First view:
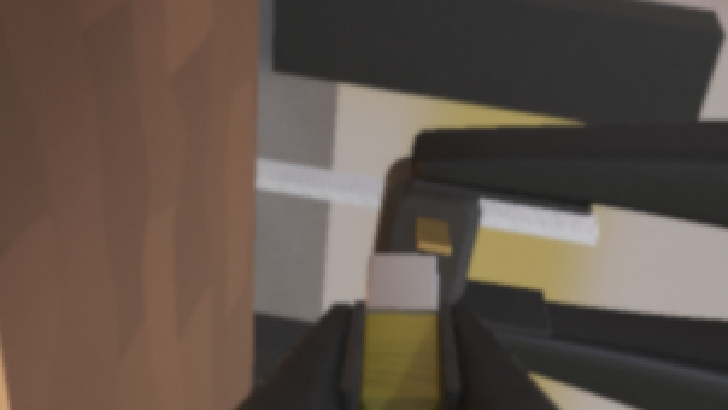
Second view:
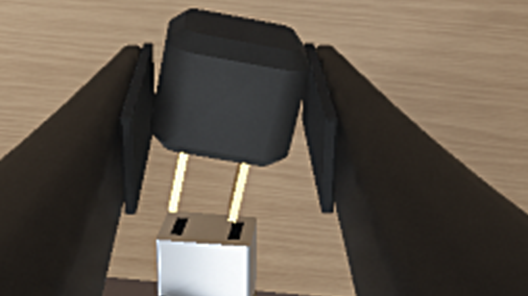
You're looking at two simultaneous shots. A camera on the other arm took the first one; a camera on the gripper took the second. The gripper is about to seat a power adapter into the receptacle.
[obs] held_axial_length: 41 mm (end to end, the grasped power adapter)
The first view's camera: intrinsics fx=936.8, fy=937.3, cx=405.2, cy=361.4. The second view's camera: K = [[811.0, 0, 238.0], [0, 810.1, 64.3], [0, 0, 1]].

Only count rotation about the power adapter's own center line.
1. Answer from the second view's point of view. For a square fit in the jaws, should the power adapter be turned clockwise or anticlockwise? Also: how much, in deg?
Clockwise, 1°
